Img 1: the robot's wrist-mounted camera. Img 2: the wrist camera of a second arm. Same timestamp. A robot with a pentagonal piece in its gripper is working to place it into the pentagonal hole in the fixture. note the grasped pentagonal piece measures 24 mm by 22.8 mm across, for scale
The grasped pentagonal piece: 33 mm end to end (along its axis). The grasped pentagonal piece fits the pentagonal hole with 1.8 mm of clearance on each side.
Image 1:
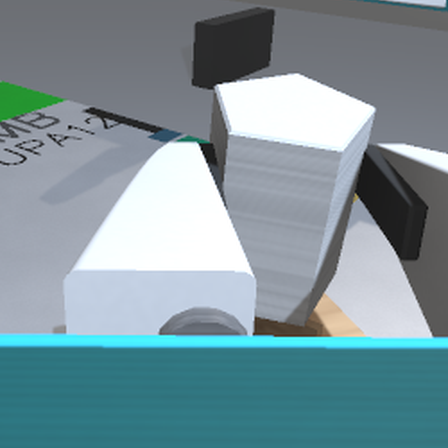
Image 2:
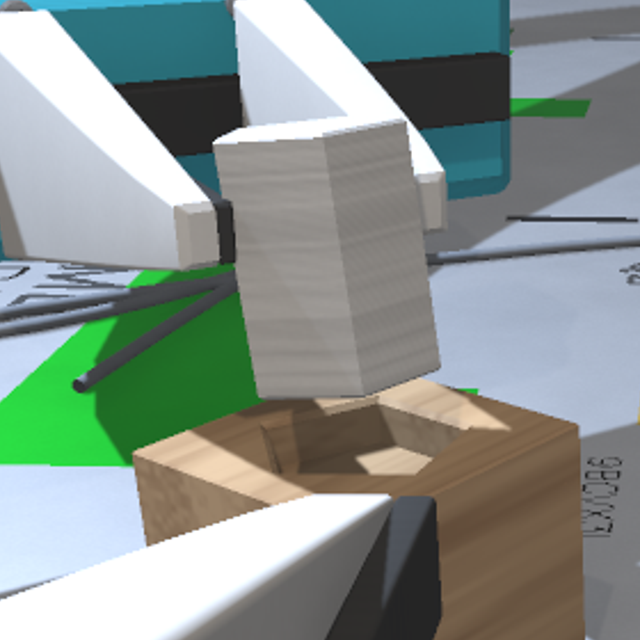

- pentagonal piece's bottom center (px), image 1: (263, 276)
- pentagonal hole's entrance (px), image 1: (243, 341)
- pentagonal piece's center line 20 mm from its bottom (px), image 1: (279, 179)
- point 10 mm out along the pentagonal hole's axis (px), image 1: (247, 293)
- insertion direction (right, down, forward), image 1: [-0.03, 0.92, 0.40]
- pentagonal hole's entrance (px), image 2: (360, 436)
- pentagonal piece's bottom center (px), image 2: (346, 379)
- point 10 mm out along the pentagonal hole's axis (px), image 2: (354, 368)
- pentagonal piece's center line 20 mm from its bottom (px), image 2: (322, 228)
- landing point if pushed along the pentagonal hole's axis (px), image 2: (353, 452)
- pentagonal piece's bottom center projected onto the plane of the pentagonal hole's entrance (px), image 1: (258, 325)
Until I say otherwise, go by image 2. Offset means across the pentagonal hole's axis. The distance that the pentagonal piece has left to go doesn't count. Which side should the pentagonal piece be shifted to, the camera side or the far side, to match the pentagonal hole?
The far side, 5 mm.
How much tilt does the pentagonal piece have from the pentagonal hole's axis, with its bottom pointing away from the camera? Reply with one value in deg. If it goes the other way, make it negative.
-8
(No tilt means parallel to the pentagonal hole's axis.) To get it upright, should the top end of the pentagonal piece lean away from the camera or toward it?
toward
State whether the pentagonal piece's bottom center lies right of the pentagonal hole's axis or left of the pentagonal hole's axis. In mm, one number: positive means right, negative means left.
-1
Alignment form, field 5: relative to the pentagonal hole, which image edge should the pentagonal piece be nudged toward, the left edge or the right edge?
Right edge
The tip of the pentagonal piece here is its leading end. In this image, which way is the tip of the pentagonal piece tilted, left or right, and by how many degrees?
Right, 4 degrees
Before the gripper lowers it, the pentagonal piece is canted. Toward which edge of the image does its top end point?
Left
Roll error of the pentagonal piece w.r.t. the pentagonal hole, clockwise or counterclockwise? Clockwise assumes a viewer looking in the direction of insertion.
clockwise
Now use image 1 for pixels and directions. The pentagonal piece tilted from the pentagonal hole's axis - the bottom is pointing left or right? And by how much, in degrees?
2 deg left
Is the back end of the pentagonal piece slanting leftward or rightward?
It slants rightward.
